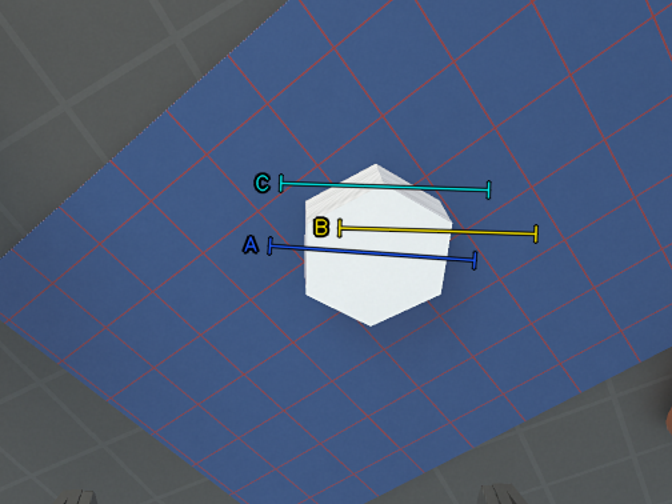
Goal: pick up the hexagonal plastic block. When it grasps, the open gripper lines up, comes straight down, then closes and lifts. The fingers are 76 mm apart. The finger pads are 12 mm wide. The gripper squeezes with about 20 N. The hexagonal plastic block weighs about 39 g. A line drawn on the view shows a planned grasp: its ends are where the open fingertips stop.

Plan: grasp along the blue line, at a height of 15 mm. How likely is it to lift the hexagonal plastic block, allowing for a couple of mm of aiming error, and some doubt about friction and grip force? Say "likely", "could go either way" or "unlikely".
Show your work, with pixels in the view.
Open fingertips: (270, 245) and (474, 260)
Way in: clear.
The fingers overlap it by 5 mm from their tips.
Width at the pads: 50 mm
Once gripped, the pads press on it about 5° from head-on.
Weight: about 39 g
Center of mass: (373, 247), 0 mm horizontally from the middle of where it's gripped
The pads can hold that.
Answer: likely
